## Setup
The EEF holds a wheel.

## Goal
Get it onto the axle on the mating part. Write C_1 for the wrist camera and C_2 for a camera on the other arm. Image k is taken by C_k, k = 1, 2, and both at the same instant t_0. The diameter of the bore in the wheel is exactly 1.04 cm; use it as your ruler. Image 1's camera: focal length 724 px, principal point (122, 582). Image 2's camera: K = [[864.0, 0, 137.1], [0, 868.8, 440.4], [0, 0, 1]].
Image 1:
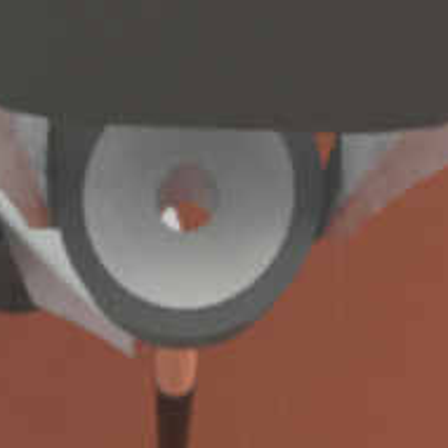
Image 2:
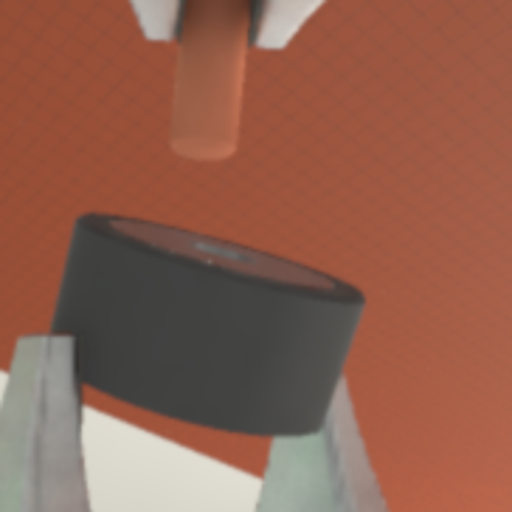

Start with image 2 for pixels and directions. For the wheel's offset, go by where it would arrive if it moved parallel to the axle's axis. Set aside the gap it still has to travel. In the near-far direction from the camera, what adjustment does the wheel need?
Move it farther from the camera.
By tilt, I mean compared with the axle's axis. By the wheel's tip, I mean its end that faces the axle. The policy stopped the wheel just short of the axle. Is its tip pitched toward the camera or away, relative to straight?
Its tip is pitched toward the camera.
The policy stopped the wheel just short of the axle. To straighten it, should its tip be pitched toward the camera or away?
Its tip should be pitched away from the camera.
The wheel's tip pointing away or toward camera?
toward
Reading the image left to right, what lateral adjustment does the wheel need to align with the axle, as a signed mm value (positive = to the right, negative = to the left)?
-4.4 mm
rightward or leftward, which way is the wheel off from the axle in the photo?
rightward
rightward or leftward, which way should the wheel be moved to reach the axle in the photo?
leftward
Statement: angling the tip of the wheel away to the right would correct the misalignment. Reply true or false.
false
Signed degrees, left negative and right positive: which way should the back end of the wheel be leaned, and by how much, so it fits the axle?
+10°
